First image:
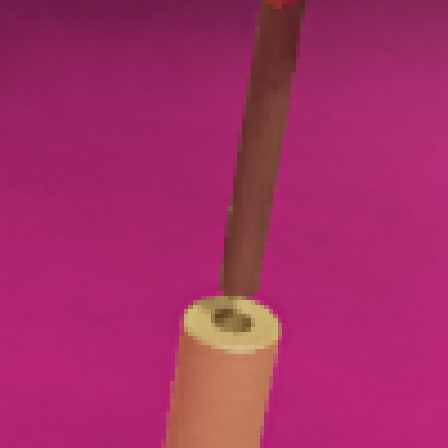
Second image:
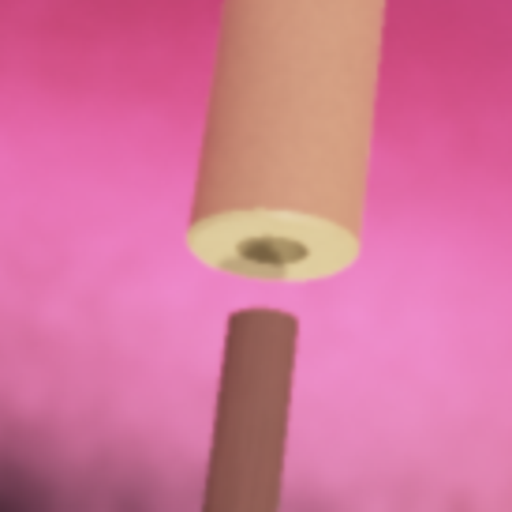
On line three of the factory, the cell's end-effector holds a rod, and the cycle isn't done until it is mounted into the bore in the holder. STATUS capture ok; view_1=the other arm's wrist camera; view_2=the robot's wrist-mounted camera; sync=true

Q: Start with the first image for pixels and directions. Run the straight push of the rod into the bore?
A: Yes. It's lined up and straight, so push it straight in.
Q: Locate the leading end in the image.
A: (237, 287)
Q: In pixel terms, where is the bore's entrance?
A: (232, 321)
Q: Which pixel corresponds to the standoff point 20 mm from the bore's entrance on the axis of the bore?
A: (257, 171)
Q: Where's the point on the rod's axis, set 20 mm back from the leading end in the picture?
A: (262, 134)
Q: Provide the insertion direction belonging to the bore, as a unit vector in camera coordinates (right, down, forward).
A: [-0.03, 0.79, 0.61]
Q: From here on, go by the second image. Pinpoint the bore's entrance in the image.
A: (272, 250)
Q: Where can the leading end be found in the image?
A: (263, 320)
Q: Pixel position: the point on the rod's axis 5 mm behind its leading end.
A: (254, 398)
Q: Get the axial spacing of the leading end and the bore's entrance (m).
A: 0.005 m
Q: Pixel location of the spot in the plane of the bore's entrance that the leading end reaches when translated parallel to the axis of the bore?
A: (272, 250)
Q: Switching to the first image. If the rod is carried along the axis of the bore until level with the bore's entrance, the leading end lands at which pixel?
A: (232, 321)
